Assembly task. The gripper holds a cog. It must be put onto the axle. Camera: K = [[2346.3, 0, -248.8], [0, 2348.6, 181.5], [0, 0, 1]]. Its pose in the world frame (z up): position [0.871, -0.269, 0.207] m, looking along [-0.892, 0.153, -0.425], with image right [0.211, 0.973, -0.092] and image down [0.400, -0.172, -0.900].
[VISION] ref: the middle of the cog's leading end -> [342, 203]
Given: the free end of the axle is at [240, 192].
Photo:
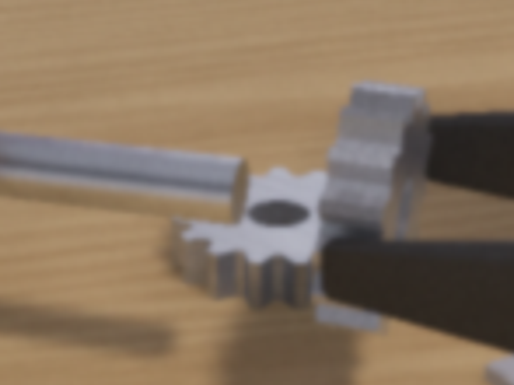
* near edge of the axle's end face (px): [231, 191]
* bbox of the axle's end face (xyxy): [231, 158, 249, 226]
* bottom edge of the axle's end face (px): [236, 226]
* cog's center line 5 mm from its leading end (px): [374, 208]
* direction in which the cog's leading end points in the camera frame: [-0.90, -0.15, 0.41]
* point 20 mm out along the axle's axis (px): [366, 206]
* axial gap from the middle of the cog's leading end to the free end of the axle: 16.2 mm
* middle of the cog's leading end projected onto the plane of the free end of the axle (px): [240, 191]

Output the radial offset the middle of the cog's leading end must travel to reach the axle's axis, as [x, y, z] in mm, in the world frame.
[0.0, 0.0, -0.2]

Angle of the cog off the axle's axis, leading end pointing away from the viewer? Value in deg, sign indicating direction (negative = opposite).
-1

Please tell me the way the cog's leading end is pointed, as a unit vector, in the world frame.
[-0.62, -0.79, 0.05]

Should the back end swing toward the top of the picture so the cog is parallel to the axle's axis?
yes

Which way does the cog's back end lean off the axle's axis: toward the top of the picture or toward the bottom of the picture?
down

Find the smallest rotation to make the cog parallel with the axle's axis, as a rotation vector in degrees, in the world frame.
[2, -2, 0]

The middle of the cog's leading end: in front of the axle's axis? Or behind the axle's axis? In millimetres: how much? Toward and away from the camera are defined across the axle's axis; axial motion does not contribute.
Can't tell exactly from this view: probably between 4.0 mm in front and 6.0 mm behind. A closer look or another angle would help.
